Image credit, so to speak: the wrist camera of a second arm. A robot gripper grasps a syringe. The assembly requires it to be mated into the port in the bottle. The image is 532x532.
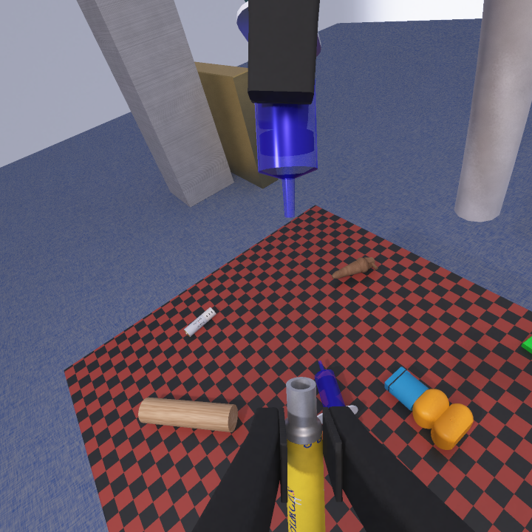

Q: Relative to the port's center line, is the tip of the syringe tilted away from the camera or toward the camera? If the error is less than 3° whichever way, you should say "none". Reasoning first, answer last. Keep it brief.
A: Tip at (289, 217)
30 mm back along its center line: (286, 137)
If it were straight, that would be at (286, 137)
The difference has a component of 0.0 px away from the camera
At about 0.6 px/mm, that's 0.0 / 0.6 = 0.0 mm
Its tail end leans asin(0.0 / 30) = 0° that way
Final answer: none
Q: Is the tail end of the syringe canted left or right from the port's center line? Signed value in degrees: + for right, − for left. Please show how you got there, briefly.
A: Tip at (289, 217)
30 mm back along its center line: (286, 137)
If it were straight, that would be at (286, 137)
The difference has a component of 0.1 px right
At about 2.65 px/mm, that's 0.1 / 2.65 = 0.0 mm
Its tail end leans asin(0.0 / 30) = 0° that way
Final answer: 0
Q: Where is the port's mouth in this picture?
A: (300, 384)
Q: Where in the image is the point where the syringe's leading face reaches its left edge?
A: (284, 217)
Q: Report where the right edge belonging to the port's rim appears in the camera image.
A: (311, 383)
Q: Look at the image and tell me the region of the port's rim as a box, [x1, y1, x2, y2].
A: [290, 379, 311, 389]
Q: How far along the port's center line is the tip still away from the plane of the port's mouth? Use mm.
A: 69.9 mm
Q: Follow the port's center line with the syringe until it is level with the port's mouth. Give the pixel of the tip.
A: (296, 383)
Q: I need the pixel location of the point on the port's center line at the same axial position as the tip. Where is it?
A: (294, 217)
